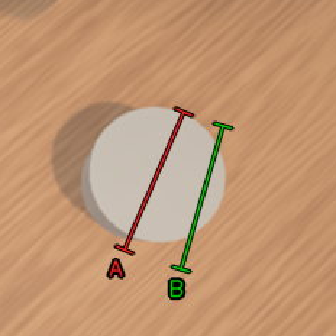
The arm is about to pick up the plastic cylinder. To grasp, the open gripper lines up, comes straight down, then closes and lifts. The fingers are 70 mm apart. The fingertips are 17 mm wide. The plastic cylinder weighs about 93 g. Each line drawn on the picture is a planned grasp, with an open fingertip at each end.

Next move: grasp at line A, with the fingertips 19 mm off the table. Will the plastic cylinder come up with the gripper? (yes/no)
yes
